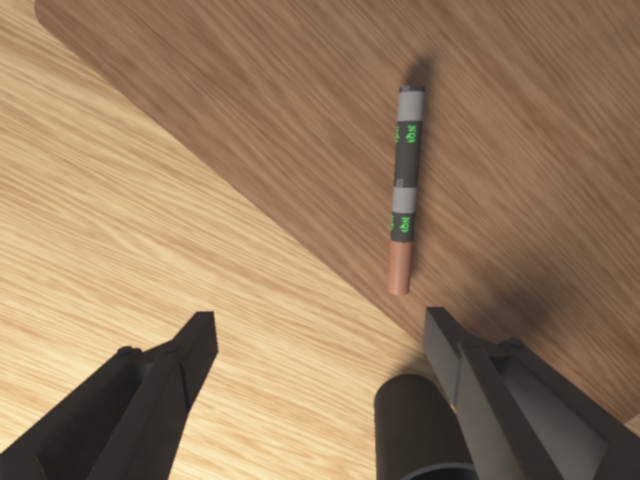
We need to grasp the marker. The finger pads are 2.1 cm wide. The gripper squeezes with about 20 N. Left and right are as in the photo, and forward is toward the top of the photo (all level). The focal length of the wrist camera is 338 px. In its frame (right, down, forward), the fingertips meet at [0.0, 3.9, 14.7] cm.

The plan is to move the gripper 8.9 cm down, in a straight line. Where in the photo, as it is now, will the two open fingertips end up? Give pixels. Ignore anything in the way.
[253, 260] and [384, 257]

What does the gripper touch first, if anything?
Nothing

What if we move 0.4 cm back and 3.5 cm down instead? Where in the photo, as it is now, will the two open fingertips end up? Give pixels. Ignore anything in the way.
[235, 303] and [403, 300]

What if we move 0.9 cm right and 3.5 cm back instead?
[243, 398] and [437, 394]

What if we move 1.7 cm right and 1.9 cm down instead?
[263, 310] and [447, 306]

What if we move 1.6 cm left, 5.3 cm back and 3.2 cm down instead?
[213, 382] and [371, 379]

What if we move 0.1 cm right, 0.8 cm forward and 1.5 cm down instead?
[225, 300] and [417, 296]

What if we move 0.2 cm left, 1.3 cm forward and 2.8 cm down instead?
[225, 279] and [405, 275]

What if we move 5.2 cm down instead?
[242, 283] and [397, 280]

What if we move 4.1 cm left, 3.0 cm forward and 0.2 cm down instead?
[110, 267] and [329, 263]
